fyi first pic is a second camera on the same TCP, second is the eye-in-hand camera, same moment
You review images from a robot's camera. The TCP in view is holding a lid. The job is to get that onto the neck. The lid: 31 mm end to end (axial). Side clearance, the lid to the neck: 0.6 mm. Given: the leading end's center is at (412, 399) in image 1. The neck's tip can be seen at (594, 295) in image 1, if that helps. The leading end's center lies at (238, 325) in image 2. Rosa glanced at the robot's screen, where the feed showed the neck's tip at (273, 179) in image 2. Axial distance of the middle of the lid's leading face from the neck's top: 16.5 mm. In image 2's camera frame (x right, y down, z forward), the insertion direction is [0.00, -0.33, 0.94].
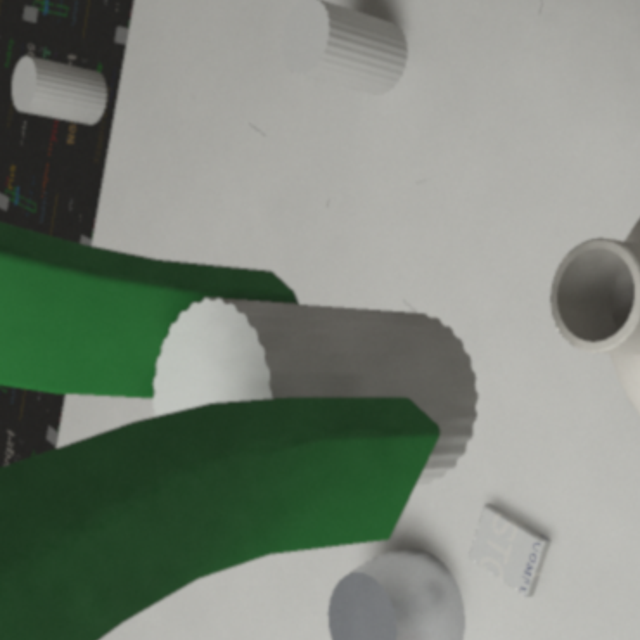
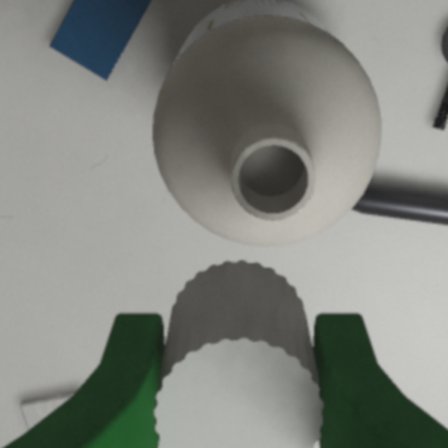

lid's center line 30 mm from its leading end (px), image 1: (213, 400)
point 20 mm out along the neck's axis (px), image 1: (489, 283)
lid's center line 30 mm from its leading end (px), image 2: (239, 414)
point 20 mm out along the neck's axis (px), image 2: (278, 211)
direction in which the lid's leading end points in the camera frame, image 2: [0.00, -0.34, 0.94]
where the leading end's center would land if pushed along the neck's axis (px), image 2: (238, 289)
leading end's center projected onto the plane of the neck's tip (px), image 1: (499, 399)
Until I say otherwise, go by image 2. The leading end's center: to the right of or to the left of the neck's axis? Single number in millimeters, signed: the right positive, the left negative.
-7.0
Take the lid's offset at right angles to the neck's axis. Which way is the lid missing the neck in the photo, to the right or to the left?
It's missing it to the left.
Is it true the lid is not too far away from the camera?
No
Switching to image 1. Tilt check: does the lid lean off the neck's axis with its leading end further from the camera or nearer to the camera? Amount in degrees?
0°
